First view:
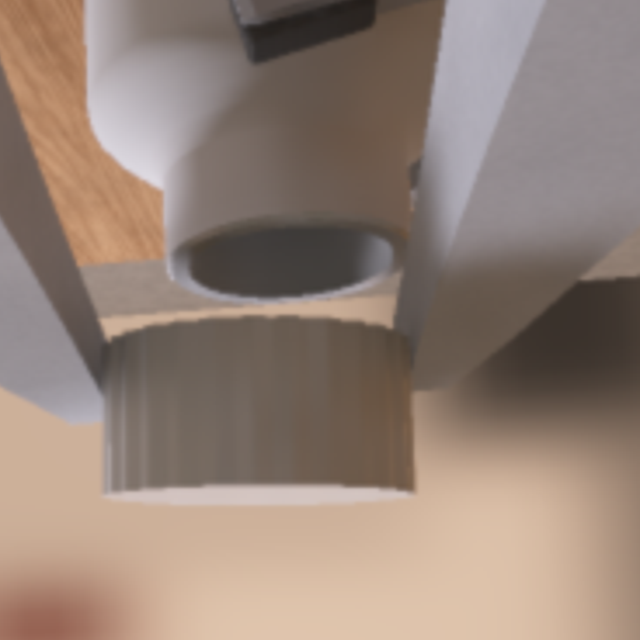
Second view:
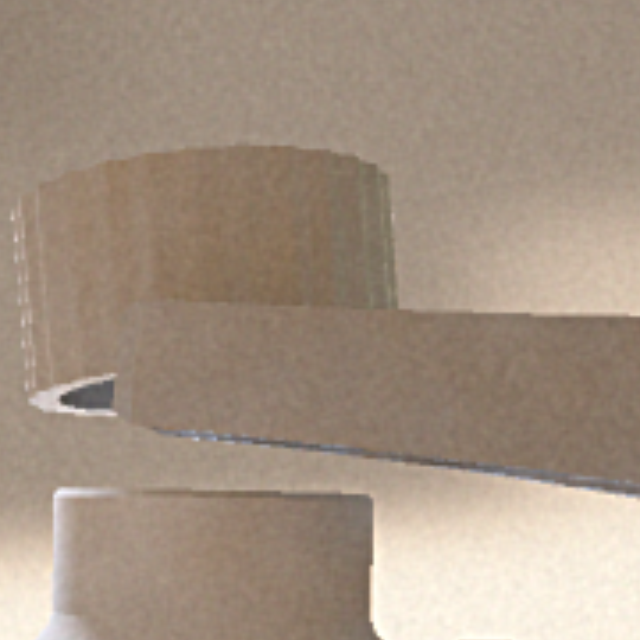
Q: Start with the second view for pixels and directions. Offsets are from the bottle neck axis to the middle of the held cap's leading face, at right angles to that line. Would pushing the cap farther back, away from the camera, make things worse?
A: Yes

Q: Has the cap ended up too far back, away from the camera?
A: Yes

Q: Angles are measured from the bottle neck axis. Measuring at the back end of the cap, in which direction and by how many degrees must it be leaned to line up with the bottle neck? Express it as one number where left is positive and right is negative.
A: -6°

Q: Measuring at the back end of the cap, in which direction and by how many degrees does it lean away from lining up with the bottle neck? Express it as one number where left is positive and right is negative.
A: +6°

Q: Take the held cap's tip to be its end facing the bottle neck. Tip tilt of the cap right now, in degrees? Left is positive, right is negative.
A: -6°

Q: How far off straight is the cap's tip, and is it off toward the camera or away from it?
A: 3°, toward the camera
